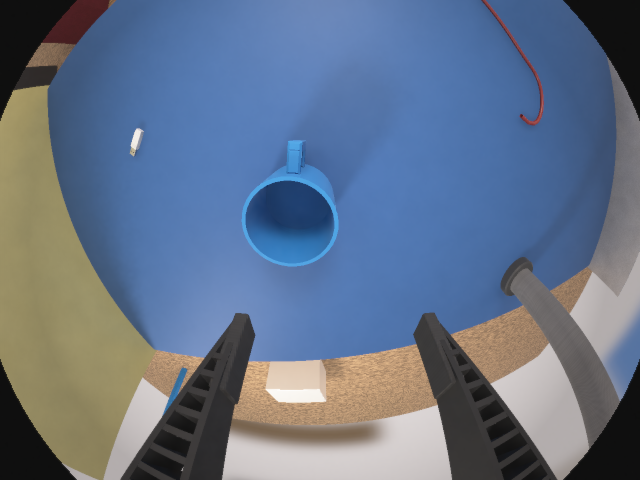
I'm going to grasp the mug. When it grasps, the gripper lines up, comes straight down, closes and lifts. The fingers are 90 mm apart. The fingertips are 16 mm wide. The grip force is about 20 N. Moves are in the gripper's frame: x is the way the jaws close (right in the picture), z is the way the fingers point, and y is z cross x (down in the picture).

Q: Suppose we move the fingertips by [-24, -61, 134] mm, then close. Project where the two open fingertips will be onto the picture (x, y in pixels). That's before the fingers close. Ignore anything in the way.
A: [260, 166] and [353, 166]

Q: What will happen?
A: It's held firmly, and lifts cleanly.

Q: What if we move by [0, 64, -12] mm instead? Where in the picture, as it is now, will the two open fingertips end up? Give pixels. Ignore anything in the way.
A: [268, 390] and [392, 389]

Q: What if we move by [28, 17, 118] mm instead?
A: [312, 246] and [397, 247]
